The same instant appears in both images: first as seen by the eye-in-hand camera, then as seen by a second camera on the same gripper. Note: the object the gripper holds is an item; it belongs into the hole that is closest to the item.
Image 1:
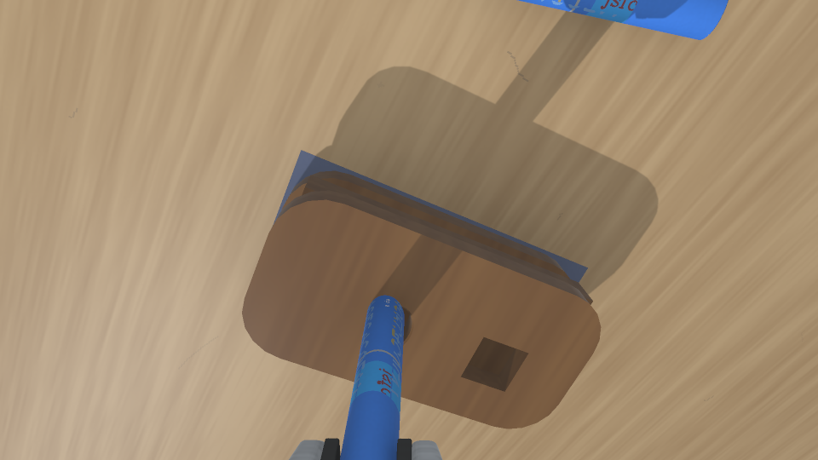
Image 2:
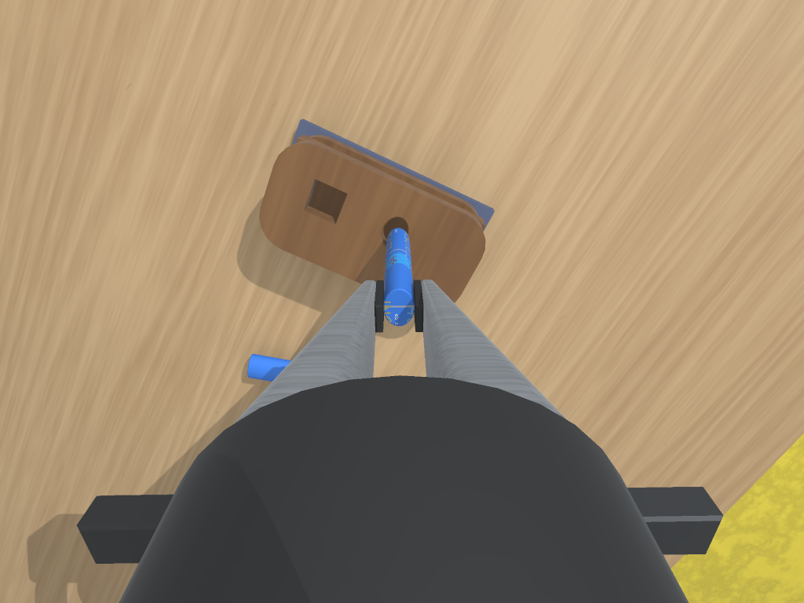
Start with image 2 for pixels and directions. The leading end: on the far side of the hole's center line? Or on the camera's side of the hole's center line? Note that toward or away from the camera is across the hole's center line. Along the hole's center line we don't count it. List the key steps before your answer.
Image 2: leading end at (398, 242), hole at (394, 233)
Image 1: leading end at (385, 317), hole at (391, 329)
Let g be the gap along the axis, d the offset away from image 2's camera, and s the offset to the right in image 2
s ≈ 2.1 mm
In image 2 it looks 3.2 mm out along the axis: 0.32 g + 0.95 d - 0.02 s = 3.2
In image 1 it looks -2.8 mm out along the axis: 0.55 g - 0.81 d - 0.2 s = -2.8
Solving: g = 0.5 mm, d = 3.3 mm
Answer: Far side
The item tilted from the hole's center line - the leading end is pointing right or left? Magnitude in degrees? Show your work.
Leading end at (398, 242)
50 mm back along its center line: (398, 304)
If it were straight, that would be at (386, 300)
The difference has a component of 13.3 px right
At about 3.48 px/mm, that's 13.3 / 3.48 = 3.8 mm
Its rear end leans asin(3.8 / 50) = 4° that way, so its leading end points left
Answer: Left, 4°
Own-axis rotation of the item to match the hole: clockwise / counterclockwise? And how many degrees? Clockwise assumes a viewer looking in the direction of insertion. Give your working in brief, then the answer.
Across its leading end, its midline runs from (386, 242) to (409, 242)
Matched to the hole, that would run from (387, 238) to (408, 247)
So it's rolled about 25° counterclockwise
Answer: Clockwise, 25°
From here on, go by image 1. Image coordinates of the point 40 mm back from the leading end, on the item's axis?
(370, 445)
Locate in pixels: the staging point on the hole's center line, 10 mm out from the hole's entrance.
(392, 354)
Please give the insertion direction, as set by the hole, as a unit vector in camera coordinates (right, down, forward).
[-0.06, -0.37, 0.93]
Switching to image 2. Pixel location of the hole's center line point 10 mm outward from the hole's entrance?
(392, 241)
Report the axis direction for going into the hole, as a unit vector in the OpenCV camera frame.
[0.06, -0.44, 0.89]
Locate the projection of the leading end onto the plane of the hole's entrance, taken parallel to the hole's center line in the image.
(398, 242)
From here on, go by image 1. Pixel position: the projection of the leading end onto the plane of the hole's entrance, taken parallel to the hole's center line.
(385, 316)
